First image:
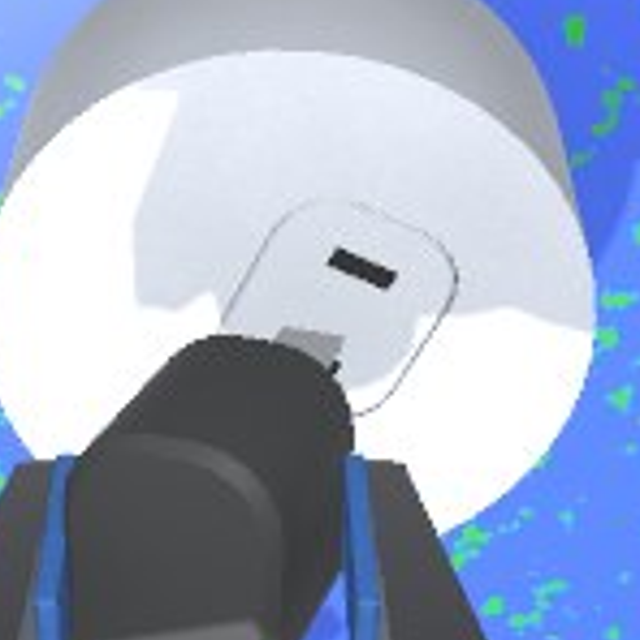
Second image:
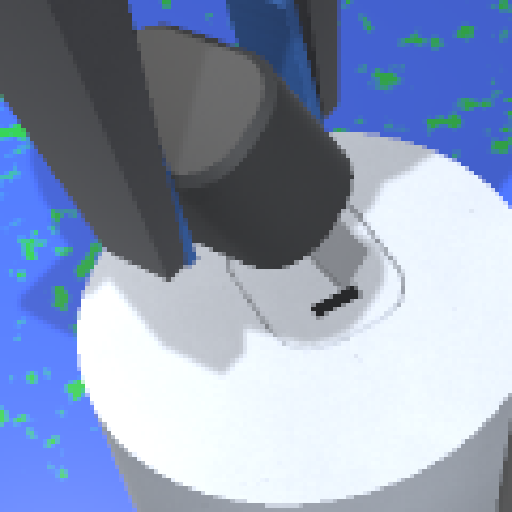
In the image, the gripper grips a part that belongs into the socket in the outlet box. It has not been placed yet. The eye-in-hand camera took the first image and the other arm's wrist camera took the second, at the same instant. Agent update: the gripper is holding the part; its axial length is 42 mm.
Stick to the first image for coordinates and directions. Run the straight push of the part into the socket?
Not yet. Swing the part's tail end 17° right and 10° farther from the camera, pivoting on its tip. Roll it 26° clockwise, as seen from its tail end. Shift the part 2.5 mm right and 3.9 mm closer to the camera. Then guide it straight in.
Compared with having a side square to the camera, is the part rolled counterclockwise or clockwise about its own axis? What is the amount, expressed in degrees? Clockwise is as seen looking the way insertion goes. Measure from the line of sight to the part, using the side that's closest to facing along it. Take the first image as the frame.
Counterclockwise, 29°
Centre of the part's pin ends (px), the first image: (311,392)
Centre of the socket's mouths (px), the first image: (334,315)
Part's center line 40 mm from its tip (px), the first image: (174,580)
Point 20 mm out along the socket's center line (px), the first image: (336,425)
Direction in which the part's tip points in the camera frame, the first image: [0.32, -0.44, 0.84]
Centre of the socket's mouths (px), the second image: (315,271)
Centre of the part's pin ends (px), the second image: (319,256)
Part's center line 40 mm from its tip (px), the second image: (176,108)
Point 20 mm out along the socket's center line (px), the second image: (294,181)
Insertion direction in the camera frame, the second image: [0.04, 0.62, 0.79]
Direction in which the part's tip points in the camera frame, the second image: [0.33, 0.45, 0.83]
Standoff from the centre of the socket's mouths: 8.8 mm
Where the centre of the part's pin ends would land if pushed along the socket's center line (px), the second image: (327,294)
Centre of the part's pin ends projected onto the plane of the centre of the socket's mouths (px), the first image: (311,345)
